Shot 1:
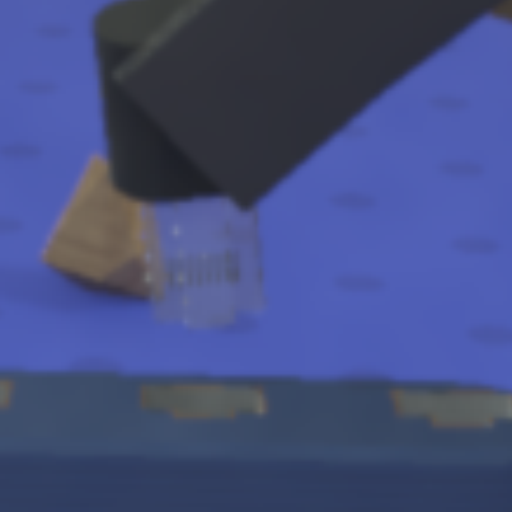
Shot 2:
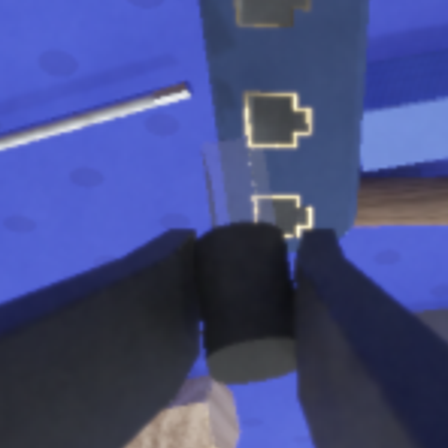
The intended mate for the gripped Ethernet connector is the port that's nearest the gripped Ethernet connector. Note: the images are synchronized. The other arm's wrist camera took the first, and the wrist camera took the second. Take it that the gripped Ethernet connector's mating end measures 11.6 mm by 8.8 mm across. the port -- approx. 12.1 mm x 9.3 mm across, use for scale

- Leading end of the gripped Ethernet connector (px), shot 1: (207, 303)
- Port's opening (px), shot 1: (202, 398)
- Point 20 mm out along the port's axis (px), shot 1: (210, 211)
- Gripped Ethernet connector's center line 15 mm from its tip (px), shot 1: (195, 173)
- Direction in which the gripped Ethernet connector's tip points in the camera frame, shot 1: [0.12, 0.81, 0.57]
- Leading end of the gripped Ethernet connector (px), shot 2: (228, 159)
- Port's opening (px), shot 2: (271, 120)
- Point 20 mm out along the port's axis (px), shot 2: (263, 224)
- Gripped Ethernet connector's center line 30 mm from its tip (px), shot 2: (255, 346)
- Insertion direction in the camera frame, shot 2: [-0.01, -0.79, 0.61]
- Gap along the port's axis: 8 mm
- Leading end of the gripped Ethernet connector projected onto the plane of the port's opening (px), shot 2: (232, 118)
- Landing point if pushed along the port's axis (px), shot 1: (203, 380)

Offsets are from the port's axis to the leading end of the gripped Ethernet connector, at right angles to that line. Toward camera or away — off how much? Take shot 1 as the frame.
6 mm away from the camera.

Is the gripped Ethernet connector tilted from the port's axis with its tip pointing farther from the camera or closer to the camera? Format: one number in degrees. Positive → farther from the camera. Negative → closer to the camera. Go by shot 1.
12

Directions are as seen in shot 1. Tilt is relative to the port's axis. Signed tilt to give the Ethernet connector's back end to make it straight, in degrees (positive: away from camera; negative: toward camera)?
+12°

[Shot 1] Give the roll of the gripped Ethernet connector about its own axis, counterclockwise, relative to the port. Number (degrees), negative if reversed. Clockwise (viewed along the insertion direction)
3

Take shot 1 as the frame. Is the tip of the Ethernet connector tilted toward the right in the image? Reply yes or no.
yes

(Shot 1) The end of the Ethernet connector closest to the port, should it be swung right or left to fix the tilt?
It should be swung left.
